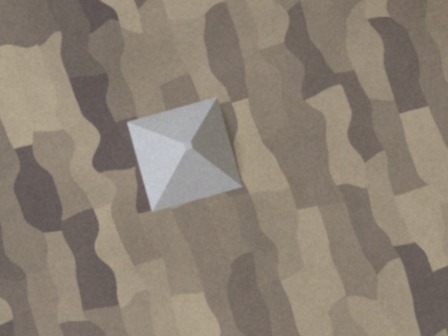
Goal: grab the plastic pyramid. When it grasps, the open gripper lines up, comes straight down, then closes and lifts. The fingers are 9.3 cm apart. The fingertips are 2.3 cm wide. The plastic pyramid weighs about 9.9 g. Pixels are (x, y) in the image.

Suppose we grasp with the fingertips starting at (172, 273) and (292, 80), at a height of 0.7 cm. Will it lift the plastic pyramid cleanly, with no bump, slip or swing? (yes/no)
no
